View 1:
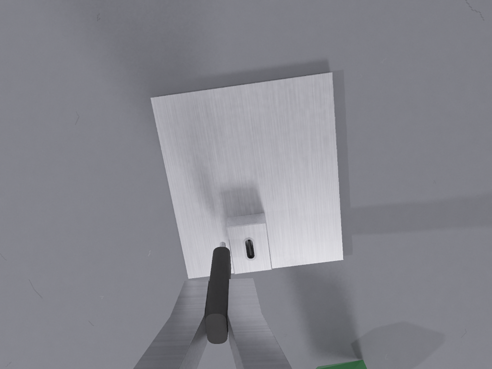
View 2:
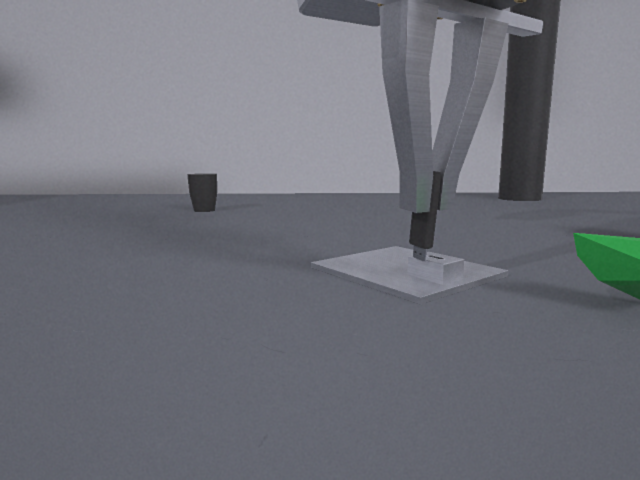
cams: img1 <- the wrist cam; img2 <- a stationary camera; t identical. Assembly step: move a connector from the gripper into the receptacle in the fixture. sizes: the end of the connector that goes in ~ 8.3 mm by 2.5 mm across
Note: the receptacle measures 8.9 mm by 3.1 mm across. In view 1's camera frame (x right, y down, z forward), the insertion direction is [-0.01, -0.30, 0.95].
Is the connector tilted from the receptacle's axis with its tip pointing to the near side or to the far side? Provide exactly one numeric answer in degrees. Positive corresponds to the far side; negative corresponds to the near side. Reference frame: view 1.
-5.2

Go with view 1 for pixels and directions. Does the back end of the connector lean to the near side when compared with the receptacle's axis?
no
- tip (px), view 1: [223, 250]
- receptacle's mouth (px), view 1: [249, 249]
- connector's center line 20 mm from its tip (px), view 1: [220, 280]
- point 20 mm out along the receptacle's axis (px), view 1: [250, 275]
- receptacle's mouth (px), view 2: [435, 257]
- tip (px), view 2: [419, 259]
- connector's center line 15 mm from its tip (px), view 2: [422, 229]
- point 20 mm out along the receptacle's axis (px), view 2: [437, 218]
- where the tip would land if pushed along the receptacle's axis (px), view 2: [419, 260]
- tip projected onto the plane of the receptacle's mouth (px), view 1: [223, 249]

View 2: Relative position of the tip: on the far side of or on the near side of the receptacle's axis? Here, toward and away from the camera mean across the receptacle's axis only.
near side
